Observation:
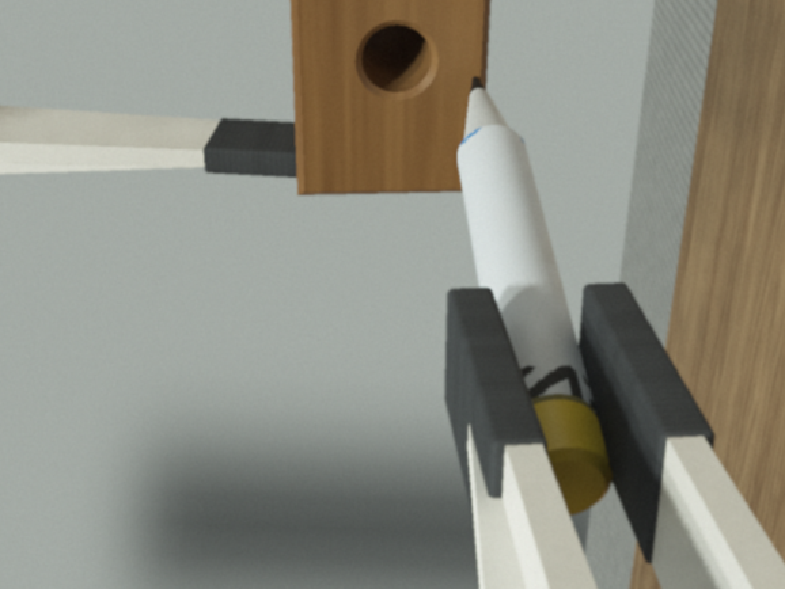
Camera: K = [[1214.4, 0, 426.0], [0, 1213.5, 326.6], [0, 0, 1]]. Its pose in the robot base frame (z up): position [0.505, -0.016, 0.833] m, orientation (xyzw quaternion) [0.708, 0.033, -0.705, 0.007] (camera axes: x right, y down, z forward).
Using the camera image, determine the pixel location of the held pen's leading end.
[475, 79]
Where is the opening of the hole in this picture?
[397, 61]
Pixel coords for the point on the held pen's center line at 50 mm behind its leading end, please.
[511, 243]
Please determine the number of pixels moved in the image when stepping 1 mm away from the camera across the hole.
5.6
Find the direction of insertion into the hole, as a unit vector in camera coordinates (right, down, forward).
[-0.09, -0.53, 0.84]
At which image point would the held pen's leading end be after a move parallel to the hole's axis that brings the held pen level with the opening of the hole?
[474, 78]
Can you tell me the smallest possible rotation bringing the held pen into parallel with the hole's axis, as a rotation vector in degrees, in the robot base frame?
[1, 1, 7]
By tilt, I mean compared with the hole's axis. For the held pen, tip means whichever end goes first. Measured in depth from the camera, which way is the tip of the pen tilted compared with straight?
Toward the camera
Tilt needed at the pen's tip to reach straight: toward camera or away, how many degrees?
Away, 6°
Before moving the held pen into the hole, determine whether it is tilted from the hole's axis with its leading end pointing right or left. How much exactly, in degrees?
right, 3°
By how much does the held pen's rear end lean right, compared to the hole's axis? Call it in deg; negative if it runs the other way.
-3
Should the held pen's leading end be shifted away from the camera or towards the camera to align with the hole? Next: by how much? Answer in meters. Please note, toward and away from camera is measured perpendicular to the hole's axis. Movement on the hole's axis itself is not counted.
towards, 0.0071 m
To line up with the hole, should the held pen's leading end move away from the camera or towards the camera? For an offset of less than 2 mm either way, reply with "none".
towards
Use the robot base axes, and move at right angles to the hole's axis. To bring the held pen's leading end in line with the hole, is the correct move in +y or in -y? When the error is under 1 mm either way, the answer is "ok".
+y
